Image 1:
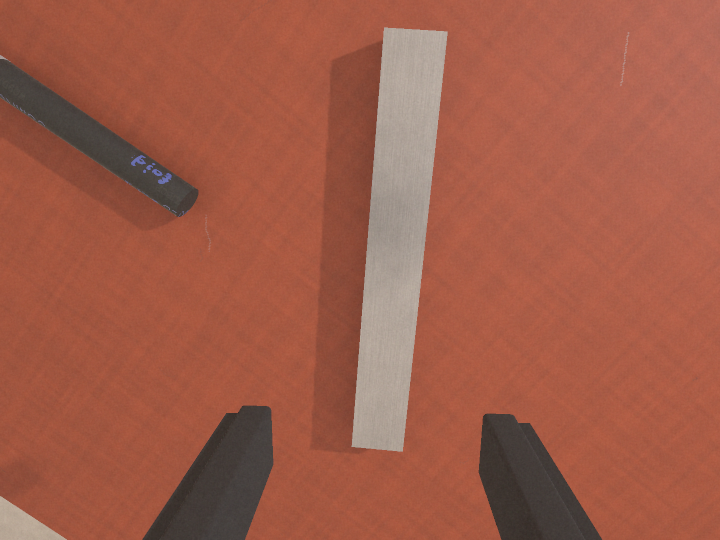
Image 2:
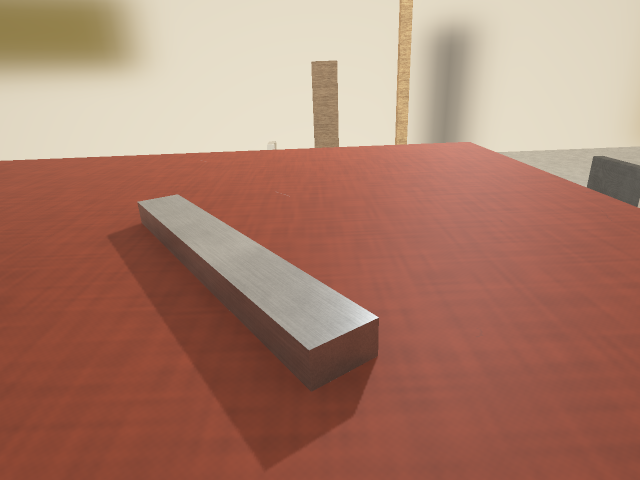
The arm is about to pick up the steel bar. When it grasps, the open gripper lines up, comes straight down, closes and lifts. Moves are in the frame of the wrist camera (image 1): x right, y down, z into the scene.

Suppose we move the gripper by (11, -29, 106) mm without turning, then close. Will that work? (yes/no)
yes
